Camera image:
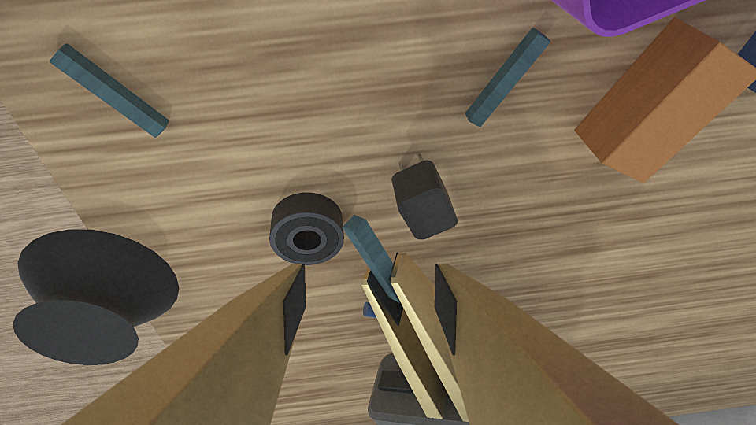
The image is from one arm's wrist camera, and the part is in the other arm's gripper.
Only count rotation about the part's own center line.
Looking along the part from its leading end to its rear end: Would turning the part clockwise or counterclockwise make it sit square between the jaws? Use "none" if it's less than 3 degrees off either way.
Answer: Counterclockwise
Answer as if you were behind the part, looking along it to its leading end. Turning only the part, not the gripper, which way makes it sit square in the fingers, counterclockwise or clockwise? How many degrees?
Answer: 28 degrees clockwise
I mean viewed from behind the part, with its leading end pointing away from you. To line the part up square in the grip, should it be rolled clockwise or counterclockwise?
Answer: Clockwise
